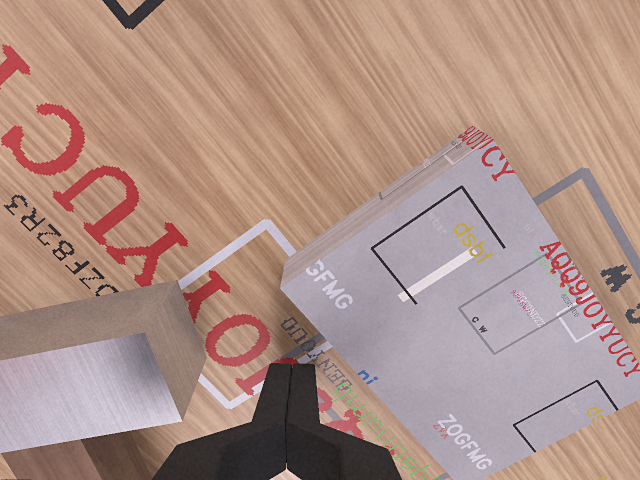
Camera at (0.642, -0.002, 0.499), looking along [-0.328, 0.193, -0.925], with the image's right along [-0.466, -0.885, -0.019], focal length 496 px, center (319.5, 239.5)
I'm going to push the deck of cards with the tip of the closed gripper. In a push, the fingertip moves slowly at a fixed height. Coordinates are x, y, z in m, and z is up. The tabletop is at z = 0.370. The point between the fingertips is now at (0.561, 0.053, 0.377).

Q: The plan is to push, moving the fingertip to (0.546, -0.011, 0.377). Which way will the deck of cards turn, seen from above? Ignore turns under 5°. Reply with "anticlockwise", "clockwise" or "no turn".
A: anticlockwise

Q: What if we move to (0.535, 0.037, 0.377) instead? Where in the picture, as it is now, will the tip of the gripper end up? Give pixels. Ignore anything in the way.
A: (377, 425)

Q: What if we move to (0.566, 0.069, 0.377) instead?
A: (239, 392)
